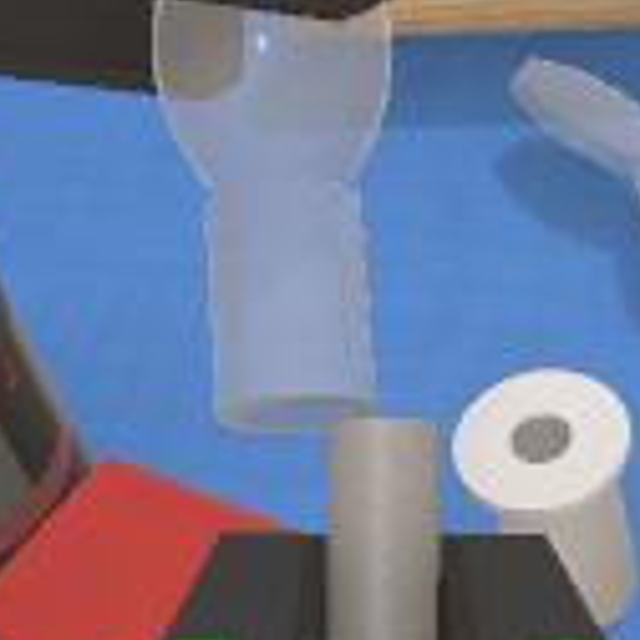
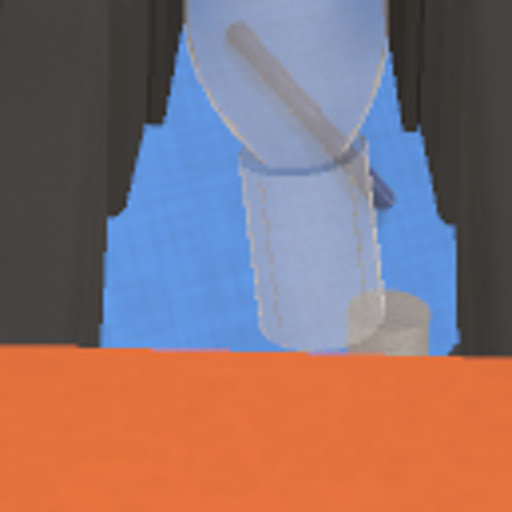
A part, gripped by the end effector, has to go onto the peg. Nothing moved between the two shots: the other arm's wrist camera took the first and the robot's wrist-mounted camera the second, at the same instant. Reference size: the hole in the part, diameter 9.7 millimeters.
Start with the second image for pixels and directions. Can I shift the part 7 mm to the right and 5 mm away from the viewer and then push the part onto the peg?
Not yet. Swing the part's tail end 8° to the right, pivoting on its leading end. Then make that move, and guide it straight on.
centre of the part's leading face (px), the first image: (296, 416)
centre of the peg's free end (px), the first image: (383, 423)
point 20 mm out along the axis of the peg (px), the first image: (384, 187)
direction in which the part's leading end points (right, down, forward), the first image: [0.07, 0.97, -0.25]
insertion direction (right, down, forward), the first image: [-0.01, 0.99, -0.13]
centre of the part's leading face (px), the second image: (323, 319)
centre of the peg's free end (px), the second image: (388, 309)
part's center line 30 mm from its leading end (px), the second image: (290, 50)
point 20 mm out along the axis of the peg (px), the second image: (395, 133)
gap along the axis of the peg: 1 mm
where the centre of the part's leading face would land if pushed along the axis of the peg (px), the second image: (322, 328)
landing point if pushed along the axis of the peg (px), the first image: (296, 429)

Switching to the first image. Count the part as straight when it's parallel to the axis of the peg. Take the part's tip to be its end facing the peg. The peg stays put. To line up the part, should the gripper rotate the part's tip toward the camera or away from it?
Rotate the tip 7° away from the camera.

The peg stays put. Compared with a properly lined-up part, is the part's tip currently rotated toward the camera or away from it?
The tip is rotated 7° toward the camera.
